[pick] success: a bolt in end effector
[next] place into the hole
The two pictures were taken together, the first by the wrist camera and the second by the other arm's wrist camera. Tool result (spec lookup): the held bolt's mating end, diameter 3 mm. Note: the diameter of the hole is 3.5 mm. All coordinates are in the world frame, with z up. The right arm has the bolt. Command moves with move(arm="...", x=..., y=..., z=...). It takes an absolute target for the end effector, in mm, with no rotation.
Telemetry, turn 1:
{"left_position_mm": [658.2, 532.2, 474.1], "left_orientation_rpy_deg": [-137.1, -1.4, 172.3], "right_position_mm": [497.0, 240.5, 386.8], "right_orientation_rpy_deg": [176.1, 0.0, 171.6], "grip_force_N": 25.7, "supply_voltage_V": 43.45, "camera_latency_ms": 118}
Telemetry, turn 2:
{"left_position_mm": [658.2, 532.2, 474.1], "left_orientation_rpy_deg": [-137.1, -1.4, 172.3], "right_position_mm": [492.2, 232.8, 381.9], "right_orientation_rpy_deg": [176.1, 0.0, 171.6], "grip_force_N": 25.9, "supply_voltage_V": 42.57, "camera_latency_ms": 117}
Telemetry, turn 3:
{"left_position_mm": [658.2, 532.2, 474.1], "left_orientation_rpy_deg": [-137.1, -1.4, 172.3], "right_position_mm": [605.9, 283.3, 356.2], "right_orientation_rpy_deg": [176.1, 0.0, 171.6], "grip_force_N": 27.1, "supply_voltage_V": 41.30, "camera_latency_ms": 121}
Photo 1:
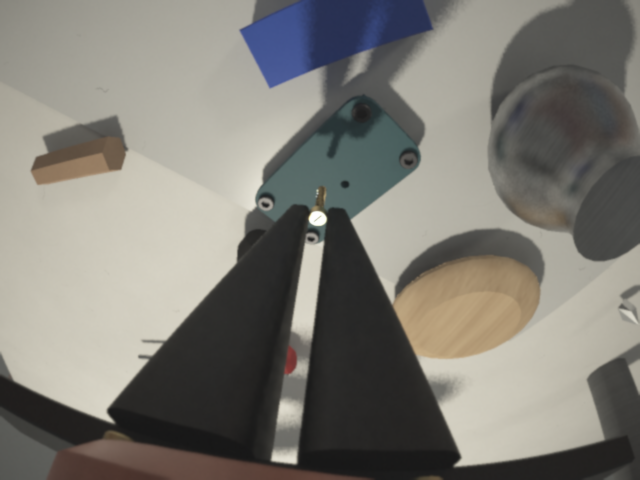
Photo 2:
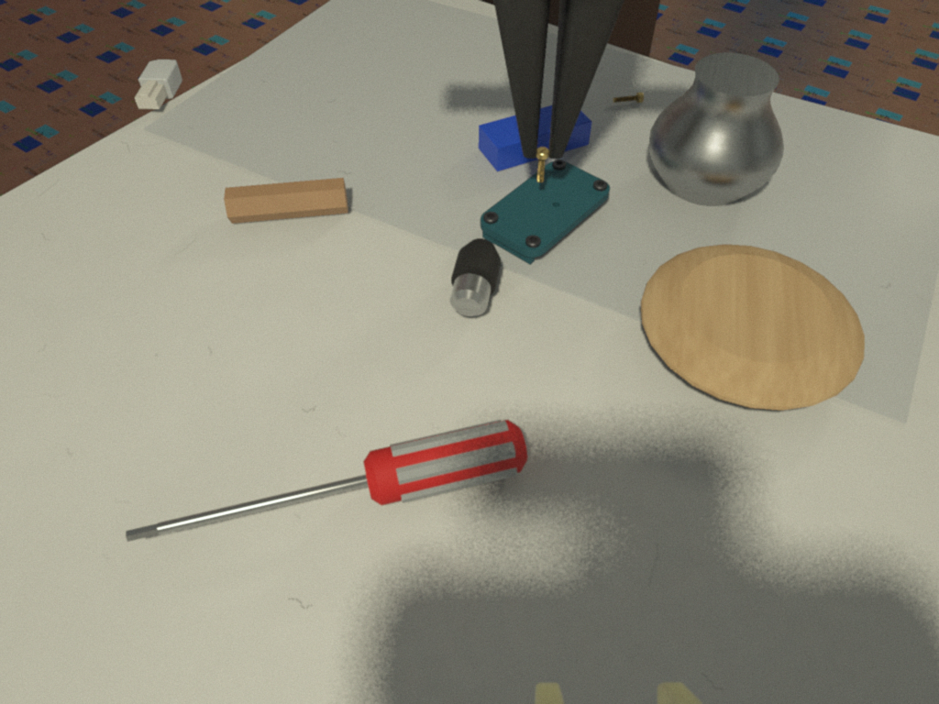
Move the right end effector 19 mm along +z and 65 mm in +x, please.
move(arm="right", x=670.9, y=283.3, z=375.2)
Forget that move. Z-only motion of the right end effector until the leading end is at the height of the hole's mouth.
move(arm="right", x=605.9, y=283.3, z=345.4)
